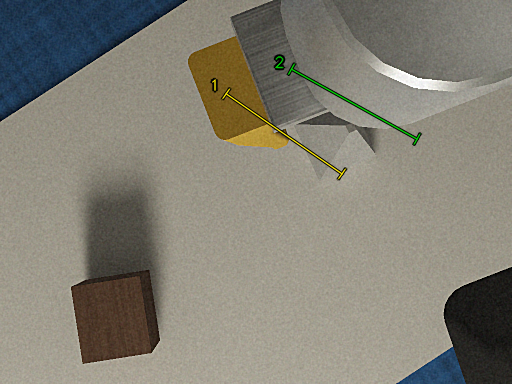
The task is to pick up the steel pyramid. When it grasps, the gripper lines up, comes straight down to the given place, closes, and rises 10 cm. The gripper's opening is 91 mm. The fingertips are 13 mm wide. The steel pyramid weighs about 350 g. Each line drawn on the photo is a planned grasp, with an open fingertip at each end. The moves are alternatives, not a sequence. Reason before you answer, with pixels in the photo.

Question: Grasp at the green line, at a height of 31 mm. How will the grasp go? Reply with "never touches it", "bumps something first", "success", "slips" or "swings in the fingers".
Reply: Open fingertips: [291, 69] and [417, 139]
Way in: clear.
The fingers overlap it by 7 mm from their tips.
They meet a corner or a slope.
That's too steep for friction to hold.
Answer: slips

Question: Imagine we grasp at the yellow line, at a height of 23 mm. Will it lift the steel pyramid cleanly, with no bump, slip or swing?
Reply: Open fingertips: [226, 93] and [341, 173]
Way in: clear.
The fingers overlap it by 17 mm from their tips.
They only catch its edge, so the first finger pushes it aside.
Answer: No.
